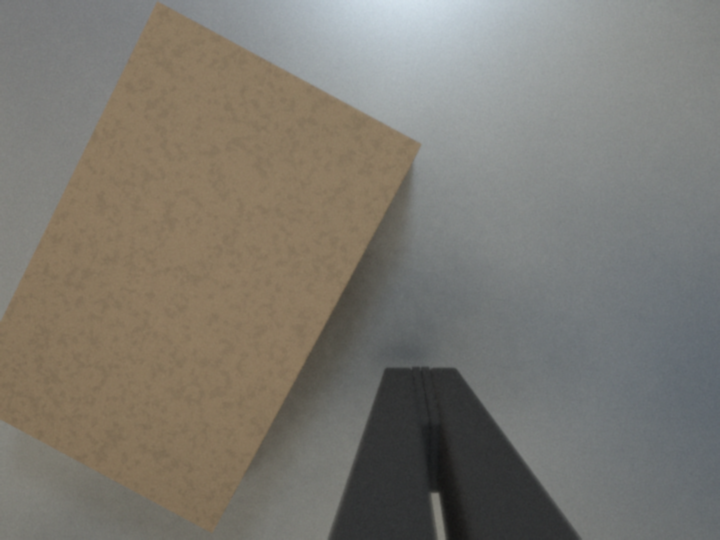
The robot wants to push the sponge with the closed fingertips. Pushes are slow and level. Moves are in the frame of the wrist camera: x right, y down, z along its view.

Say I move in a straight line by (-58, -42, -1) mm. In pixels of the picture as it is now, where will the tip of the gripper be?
(183, 226)

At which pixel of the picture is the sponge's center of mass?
(204, 270)

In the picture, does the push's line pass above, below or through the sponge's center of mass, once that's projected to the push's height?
Above it

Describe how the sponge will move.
It slides, and turns counterclockwise by about 25° (seen from above).

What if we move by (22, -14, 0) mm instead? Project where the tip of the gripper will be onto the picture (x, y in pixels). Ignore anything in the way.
(508, 338)
